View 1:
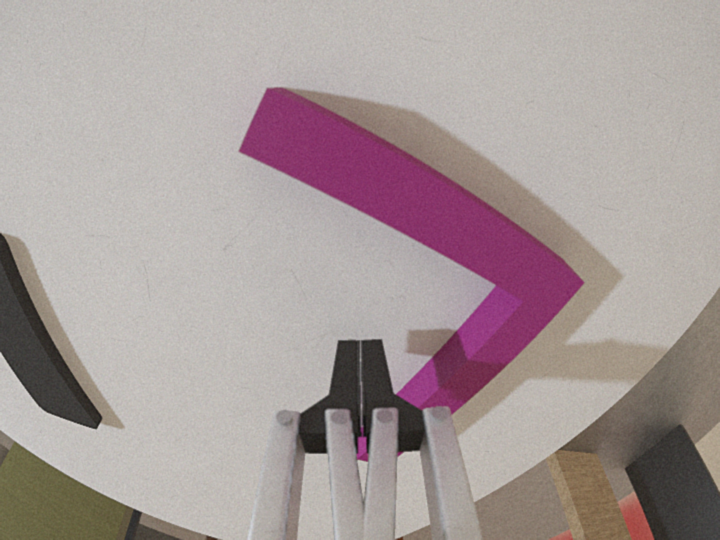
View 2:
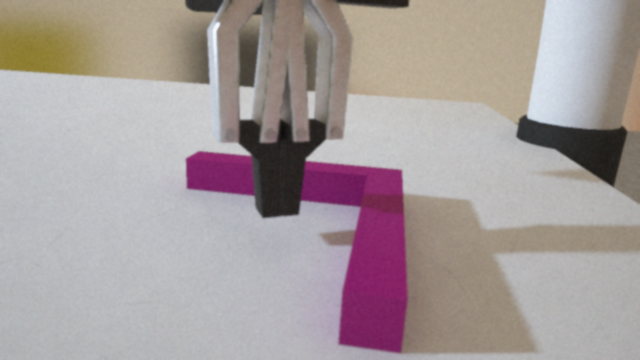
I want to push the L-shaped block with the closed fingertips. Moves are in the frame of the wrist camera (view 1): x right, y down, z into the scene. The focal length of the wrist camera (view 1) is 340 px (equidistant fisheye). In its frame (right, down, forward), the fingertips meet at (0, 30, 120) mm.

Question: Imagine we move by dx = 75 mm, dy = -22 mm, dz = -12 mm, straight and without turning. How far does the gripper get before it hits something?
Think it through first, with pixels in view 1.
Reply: Path of the gripper's tip: (360, 352) to (565, 291)
Height above the table: 12 mm to 12 mm
After 34 mm, a finger hits the L-shaped block at (480, 348).
Answer: About 34 mm
